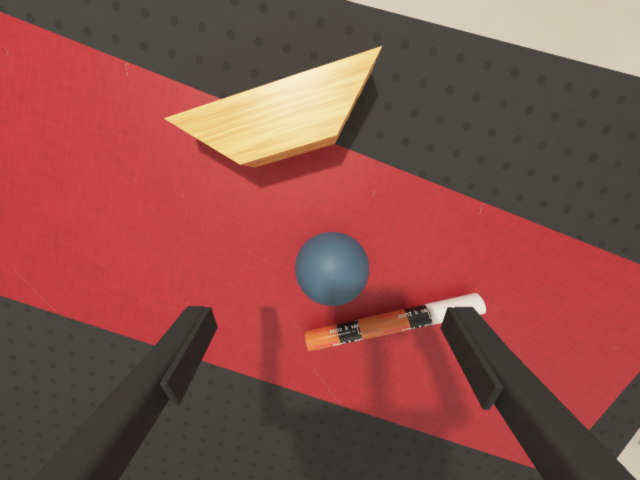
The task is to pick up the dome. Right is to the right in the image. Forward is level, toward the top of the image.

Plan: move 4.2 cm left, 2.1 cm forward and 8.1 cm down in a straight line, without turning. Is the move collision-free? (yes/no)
no
